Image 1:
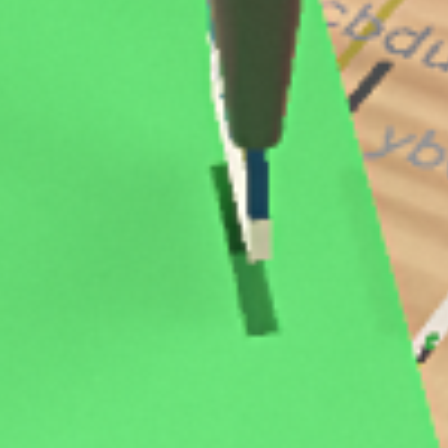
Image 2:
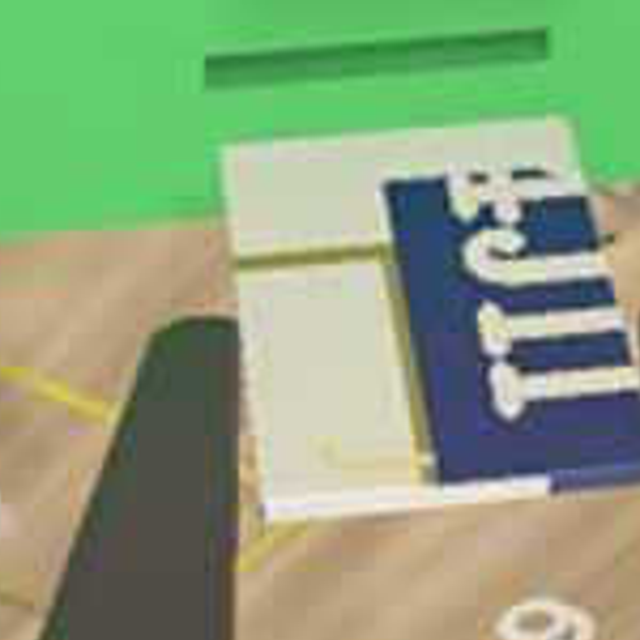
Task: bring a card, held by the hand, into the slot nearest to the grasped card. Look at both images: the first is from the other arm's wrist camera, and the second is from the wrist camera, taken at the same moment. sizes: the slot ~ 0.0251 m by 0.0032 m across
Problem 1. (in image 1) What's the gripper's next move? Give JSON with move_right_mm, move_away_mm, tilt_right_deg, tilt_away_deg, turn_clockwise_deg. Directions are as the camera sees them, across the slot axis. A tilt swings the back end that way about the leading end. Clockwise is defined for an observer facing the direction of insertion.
{"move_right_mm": -0.1, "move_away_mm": 0.0, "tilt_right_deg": 0, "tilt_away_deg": 0, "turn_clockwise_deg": 0}

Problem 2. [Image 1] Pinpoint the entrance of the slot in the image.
(244, 244)

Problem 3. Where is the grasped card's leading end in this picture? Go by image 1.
(241, 176)

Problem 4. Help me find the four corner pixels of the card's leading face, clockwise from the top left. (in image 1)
(212, 97), (233, 95), (271, 260), (249, 263)

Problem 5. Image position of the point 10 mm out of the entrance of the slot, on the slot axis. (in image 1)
(240, 165)

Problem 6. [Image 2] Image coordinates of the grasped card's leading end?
(393, 140)

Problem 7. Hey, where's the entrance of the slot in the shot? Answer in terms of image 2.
(378, 62)

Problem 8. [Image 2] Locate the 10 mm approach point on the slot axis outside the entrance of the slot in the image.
(396, 153)

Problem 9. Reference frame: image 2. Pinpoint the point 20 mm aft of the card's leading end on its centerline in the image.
(434, 349)

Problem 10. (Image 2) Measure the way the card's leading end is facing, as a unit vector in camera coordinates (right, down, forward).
[-0.11, -0.68, 0.72]

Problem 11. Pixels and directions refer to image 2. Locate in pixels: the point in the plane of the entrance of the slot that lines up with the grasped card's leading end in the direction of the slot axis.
(378, 62)

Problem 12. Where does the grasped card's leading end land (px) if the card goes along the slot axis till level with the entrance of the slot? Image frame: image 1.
(244, 244)

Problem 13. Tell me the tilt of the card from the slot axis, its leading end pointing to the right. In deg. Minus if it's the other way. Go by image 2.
0
